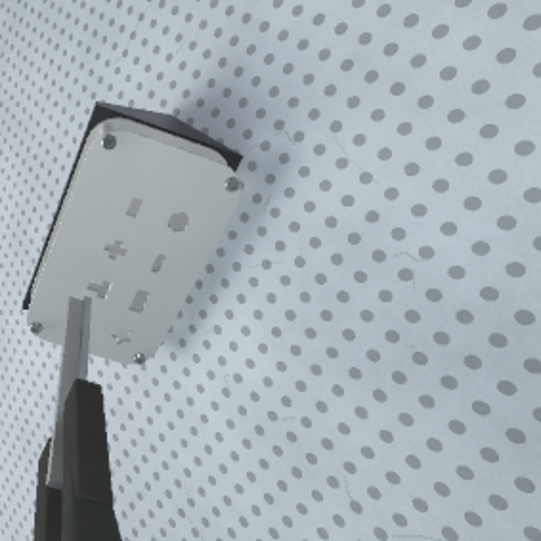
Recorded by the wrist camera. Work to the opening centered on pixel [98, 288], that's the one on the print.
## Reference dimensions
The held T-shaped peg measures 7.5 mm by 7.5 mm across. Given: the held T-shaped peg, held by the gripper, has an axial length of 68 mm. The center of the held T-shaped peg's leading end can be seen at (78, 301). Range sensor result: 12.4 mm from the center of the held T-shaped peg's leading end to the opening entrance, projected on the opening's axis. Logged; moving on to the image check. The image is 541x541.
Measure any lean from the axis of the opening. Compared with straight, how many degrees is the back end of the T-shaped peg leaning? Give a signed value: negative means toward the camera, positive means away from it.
+6°
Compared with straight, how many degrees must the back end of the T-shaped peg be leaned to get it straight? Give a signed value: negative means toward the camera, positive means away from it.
-6°
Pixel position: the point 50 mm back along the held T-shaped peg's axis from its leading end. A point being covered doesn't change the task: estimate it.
(67, 421)
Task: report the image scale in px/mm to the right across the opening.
2.6
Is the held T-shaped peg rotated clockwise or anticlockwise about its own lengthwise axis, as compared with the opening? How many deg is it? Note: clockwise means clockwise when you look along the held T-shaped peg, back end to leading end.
Can't tell exactly from this view: probably between 11° clockwise and 17° anticlockwise. A closer look or another angle would help.
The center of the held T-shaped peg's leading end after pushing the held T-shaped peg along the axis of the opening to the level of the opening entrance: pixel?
(78, 283)
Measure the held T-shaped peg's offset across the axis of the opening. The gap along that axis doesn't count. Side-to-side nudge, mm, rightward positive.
7.5 mm
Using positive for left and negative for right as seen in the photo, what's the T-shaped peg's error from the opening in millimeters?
+7.5 mm
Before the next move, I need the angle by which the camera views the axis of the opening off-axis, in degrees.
34°
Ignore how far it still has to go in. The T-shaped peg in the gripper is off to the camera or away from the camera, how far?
To the camera, 2.4 mm.
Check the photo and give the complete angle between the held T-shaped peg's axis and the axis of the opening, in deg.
6°
